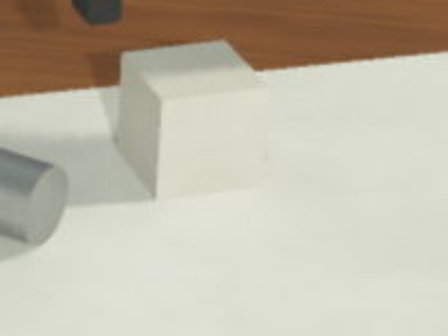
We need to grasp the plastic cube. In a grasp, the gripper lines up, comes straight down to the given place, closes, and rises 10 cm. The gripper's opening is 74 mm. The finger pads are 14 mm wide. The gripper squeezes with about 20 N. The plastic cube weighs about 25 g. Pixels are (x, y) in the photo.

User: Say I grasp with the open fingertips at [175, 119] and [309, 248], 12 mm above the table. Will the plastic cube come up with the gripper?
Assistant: No.
